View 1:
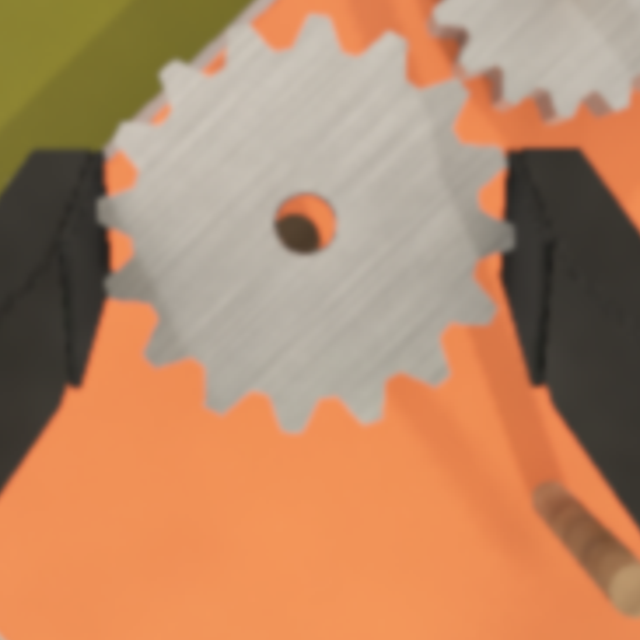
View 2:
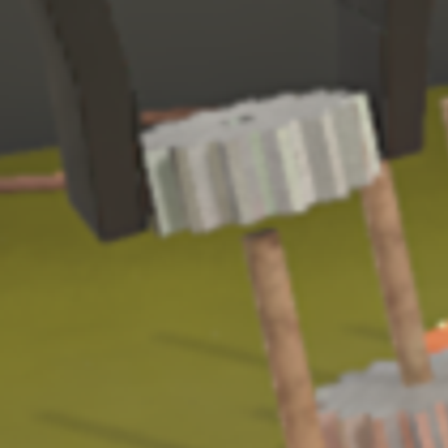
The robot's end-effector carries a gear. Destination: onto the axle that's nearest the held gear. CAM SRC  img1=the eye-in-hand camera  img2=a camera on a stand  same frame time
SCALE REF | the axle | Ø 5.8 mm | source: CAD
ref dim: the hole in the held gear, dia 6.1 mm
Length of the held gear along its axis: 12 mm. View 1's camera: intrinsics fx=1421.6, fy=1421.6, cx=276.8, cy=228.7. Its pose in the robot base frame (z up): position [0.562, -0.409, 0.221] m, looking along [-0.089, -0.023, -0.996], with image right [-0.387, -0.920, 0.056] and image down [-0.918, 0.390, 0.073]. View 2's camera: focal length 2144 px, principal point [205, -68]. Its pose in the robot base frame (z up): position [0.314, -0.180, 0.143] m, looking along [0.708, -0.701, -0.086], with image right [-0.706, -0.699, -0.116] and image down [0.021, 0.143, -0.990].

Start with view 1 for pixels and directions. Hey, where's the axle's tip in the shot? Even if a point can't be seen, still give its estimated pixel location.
[294, 239]

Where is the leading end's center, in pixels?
[305, 224]

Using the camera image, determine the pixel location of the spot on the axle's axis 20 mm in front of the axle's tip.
[292, 239]

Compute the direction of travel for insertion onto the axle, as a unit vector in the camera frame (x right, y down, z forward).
[0.02, 0.00, 1.00]

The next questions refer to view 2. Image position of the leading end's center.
[255, 198]

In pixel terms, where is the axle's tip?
[259, 233]

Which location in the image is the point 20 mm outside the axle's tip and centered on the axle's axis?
[232, 108]

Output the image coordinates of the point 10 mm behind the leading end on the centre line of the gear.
[241, 135]

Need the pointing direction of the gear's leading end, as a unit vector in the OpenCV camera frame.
[0.21, 0.98, 0.04]

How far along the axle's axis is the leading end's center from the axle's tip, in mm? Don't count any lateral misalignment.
5.2 mm

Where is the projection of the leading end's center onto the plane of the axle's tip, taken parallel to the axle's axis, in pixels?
[262, 230]

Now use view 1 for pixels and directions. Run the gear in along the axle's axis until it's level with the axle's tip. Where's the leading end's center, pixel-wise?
[305, 225]

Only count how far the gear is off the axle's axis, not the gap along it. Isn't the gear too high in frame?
Yes

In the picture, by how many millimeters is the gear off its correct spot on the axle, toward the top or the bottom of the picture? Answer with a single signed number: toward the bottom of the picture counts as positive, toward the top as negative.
-1.5 mm

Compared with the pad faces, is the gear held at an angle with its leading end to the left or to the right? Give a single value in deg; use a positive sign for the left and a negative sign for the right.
0

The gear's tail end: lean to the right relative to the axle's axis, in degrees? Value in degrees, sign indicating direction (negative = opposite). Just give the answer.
0

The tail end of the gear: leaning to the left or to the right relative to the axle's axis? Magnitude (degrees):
0°
